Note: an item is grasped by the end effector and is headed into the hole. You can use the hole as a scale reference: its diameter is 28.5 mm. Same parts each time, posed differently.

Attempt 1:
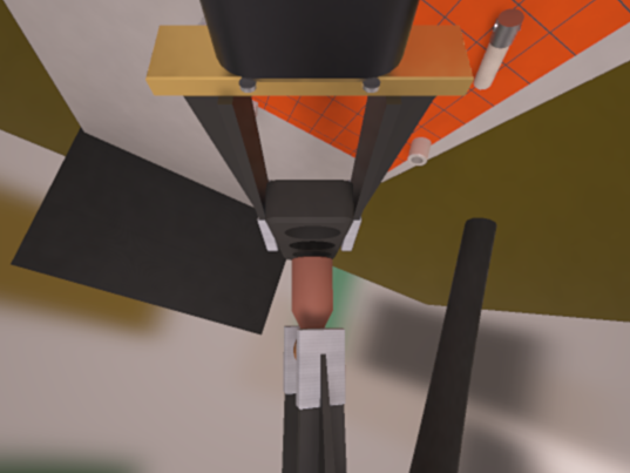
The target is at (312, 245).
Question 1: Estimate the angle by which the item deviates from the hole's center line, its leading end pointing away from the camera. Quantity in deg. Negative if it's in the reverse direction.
0

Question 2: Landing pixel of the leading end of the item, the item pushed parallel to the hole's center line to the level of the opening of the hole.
(312, 245)

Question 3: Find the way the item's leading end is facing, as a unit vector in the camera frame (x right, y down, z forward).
[0.00, -0.99, 0.13]

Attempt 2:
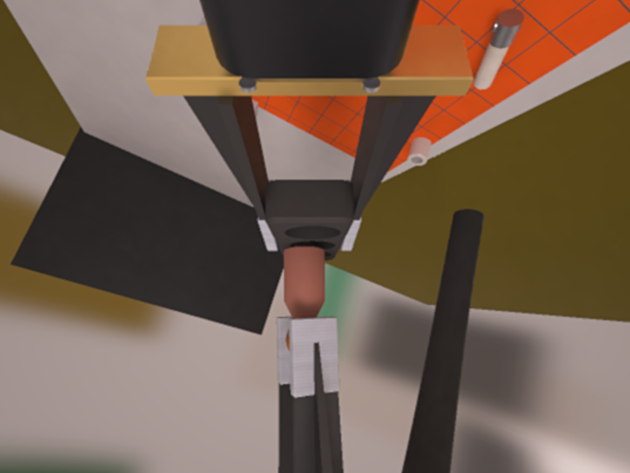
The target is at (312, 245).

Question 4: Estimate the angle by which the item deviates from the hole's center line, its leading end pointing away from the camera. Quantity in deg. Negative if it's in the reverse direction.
1

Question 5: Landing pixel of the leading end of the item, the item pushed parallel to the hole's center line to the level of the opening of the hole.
(304, 246)

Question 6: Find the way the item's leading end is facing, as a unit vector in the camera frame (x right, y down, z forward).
[-0.01, -0.99, 0.15]

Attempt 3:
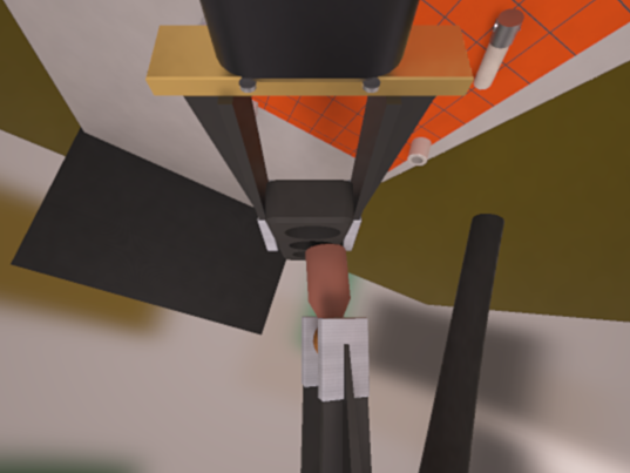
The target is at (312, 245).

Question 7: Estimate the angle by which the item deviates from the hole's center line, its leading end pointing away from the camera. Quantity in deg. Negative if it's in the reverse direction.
10

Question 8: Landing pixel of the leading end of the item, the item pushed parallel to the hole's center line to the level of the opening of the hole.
(325, 246)

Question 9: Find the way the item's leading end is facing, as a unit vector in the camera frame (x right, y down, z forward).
[-0.06, -0.95, 0.30]

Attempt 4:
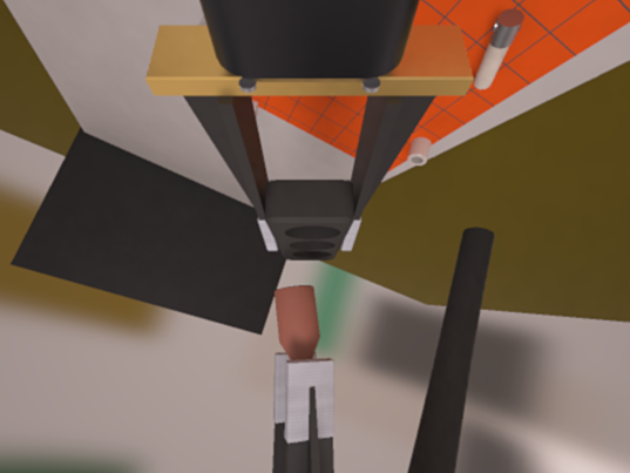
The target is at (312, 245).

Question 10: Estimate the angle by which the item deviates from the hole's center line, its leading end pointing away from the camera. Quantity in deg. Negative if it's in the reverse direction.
5

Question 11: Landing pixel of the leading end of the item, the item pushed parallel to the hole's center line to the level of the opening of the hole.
(294, 247)

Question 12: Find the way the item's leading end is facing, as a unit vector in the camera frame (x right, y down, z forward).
[-0.12, -0.97, 0.21]

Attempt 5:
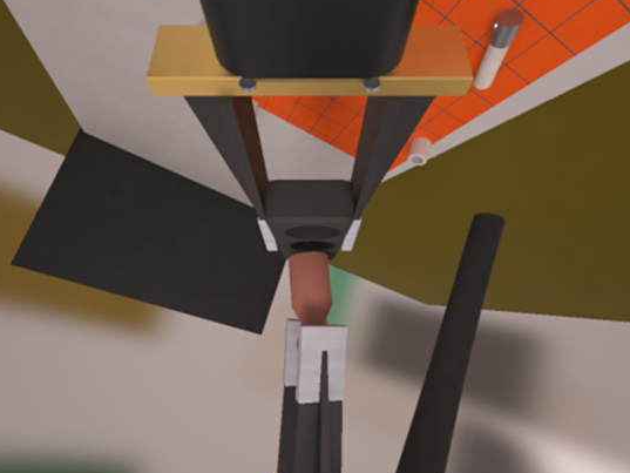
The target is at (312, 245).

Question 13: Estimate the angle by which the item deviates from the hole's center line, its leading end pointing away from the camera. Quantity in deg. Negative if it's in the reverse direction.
5

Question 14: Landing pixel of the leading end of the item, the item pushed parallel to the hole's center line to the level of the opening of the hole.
(307, 247)

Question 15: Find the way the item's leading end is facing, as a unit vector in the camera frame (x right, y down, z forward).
[-0.08, -0.97, 0.22]
